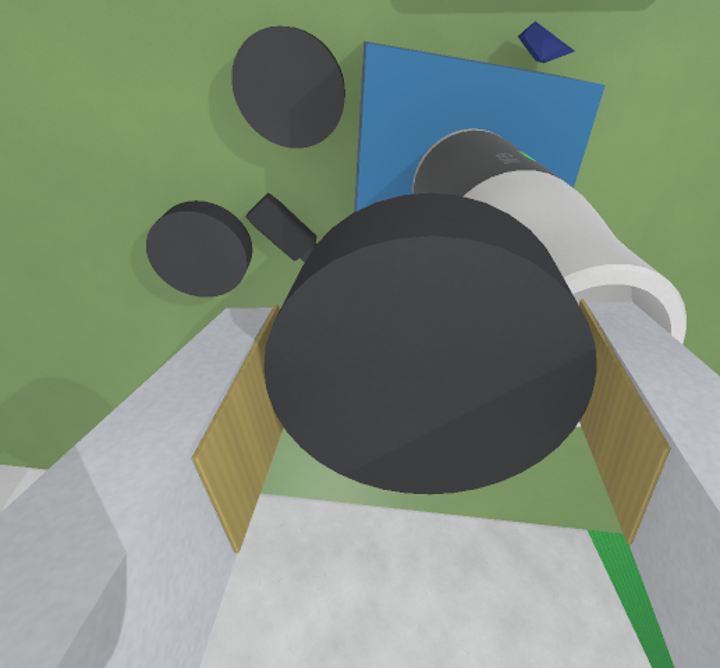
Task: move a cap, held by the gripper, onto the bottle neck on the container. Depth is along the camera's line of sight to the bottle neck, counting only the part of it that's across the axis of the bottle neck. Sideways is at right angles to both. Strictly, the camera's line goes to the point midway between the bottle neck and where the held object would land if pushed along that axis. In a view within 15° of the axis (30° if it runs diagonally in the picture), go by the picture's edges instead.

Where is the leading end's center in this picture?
(430, 327)
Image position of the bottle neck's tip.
(591, 357)
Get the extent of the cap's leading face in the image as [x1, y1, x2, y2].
[294, 192, 565, 423]
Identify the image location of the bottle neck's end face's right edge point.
(683, 312)
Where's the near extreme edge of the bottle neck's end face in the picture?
(561, 285)
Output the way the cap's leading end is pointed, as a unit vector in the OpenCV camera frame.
[-0.02, -0.56, 0.83]
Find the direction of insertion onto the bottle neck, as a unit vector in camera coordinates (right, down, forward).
[-0.15, -0.55, 0.82]
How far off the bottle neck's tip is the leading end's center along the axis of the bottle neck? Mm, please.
4.9 mm
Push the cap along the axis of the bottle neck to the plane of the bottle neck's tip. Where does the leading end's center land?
(426, 312)
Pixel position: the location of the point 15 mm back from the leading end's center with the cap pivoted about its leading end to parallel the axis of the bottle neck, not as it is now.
(444, 383)
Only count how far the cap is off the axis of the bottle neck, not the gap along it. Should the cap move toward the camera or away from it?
away
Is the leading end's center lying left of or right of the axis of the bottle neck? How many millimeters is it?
Left, 23.7 mm
